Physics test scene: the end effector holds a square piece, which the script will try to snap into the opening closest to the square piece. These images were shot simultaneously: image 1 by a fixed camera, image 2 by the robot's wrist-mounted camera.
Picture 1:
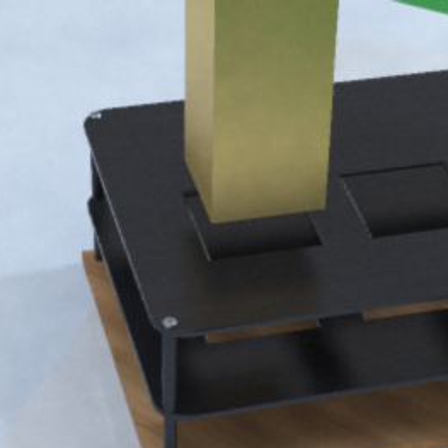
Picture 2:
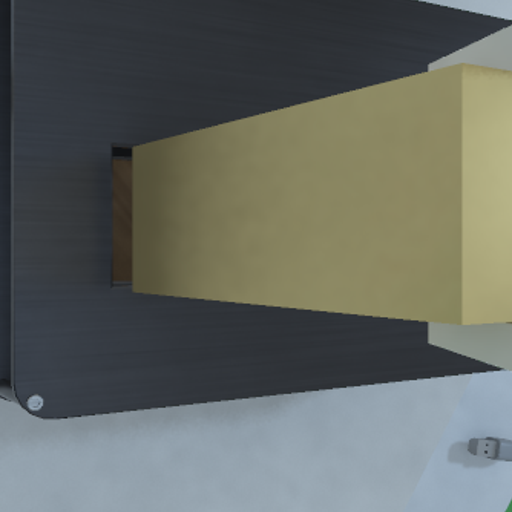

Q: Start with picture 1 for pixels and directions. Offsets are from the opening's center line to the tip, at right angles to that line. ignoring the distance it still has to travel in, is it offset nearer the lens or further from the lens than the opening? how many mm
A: nearer the lens, 1.6 mm
